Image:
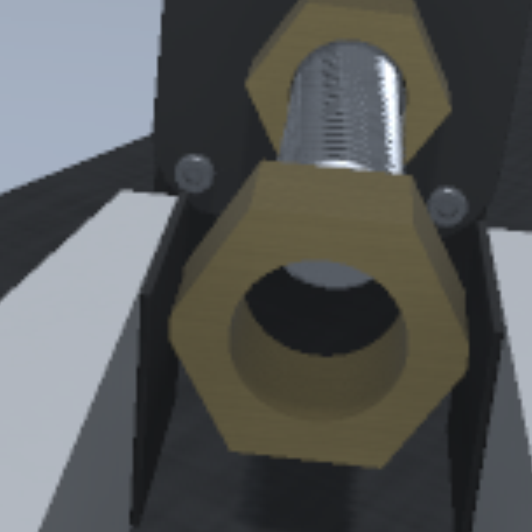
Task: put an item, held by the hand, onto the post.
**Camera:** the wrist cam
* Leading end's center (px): [324, 283]
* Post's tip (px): [335, 227]
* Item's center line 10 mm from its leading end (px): [318, 341]
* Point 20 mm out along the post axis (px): [325, 334]
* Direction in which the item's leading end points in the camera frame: [0.10, -0.39, 0.92]
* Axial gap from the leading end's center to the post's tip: 10 mm
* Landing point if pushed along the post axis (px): [329, 235]
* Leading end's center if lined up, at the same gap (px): [330, 274]

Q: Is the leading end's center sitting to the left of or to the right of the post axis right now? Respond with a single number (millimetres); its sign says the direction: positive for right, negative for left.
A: 0

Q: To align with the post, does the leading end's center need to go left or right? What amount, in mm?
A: 0 mm
